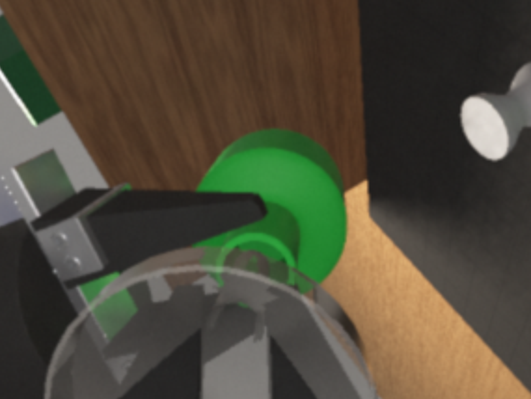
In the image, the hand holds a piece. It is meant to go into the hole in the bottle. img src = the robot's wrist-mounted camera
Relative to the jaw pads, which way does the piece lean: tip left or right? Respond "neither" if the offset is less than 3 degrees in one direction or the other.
Right
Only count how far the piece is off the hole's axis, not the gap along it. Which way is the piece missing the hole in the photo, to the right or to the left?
It's missing it to the left.
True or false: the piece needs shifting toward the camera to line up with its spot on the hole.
False
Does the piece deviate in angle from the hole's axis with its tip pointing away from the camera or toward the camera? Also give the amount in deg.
Away, 5 degrees
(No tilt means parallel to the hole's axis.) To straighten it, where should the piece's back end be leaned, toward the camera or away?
It should be leaned away from the camera.
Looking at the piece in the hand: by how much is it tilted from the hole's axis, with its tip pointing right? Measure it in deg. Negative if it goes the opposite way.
0
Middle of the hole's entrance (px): x=255, y=272
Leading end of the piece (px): x=251, y=267
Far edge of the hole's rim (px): x=247, y=301
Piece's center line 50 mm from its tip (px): x=233, y=337
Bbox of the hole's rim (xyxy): [222, 240, 288, 302]
